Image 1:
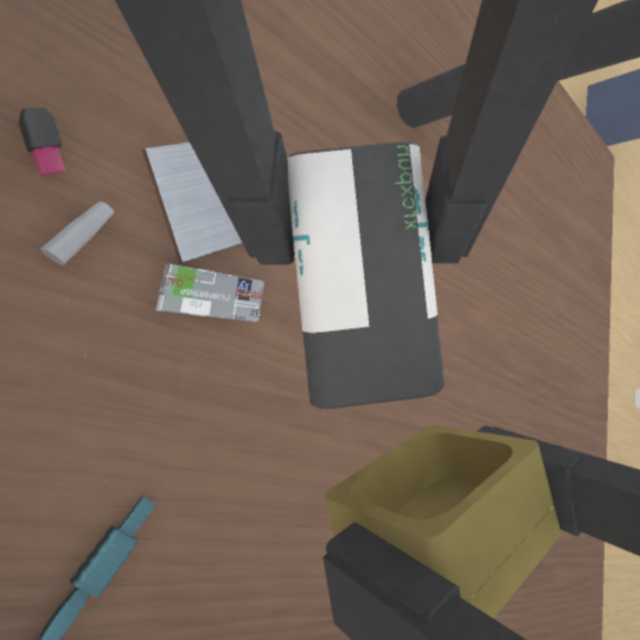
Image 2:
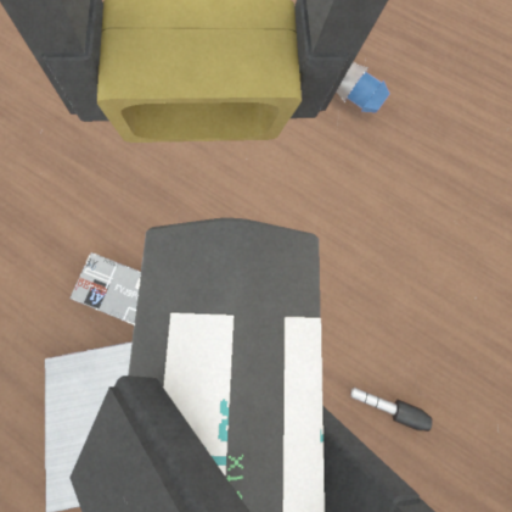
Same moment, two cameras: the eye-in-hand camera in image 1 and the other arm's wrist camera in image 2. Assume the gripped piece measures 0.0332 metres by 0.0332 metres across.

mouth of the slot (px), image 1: [430, 468]
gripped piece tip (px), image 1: [379, 382]
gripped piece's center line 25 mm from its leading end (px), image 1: [369, 288]
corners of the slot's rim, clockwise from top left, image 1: [338, 491], [430, 430], [524, 446], [432, 526]
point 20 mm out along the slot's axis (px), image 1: [413, 395]
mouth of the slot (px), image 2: [201, 123]
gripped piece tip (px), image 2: [233, 232]
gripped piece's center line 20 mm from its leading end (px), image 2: [228, 324]
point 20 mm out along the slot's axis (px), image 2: [202, 205]
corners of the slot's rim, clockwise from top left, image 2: [115, 103], [284, 102], [265, 137], [136, 139]
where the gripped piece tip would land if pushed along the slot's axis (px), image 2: [230, 125]
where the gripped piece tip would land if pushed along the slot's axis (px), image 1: [403, 481]
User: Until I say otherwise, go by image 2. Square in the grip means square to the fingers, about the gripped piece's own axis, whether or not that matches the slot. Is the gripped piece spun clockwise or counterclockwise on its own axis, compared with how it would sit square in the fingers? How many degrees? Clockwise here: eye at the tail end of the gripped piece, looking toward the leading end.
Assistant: 4° clockwise
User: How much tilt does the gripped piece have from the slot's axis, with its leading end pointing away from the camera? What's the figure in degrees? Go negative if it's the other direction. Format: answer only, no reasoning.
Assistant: 6
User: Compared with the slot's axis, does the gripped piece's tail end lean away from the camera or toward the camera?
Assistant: toward
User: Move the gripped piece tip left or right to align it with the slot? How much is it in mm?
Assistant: 7.3 mm left
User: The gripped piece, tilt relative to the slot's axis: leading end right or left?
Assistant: right
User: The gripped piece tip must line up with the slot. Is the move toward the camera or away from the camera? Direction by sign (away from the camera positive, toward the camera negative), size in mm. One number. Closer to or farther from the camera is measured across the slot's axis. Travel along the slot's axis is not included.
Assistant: -3.5
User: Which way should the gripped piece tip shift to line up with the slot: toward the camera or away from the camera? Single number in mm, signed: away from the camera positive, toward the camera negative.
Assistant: -3.5
